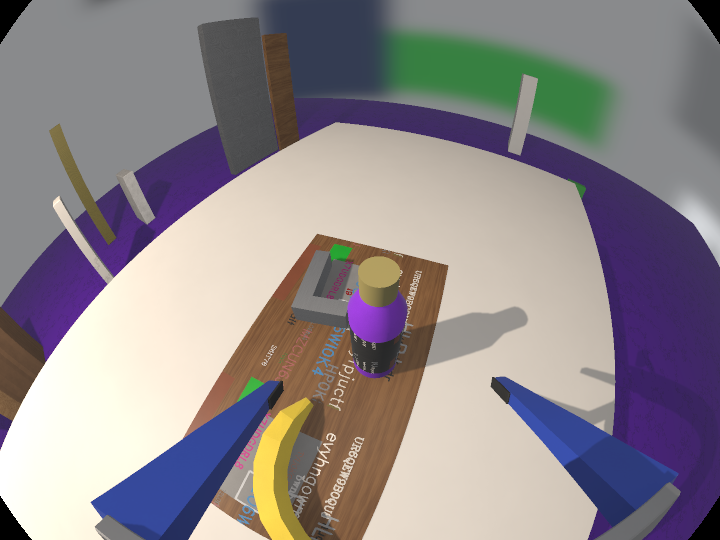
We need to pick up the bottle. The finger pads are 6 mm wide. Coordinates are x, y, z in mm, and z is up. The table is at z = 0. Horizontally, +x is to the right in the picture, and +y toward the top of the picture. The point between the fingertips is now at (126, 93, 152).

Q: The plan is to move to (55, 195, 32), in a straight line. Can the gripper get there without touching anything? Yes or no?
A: No
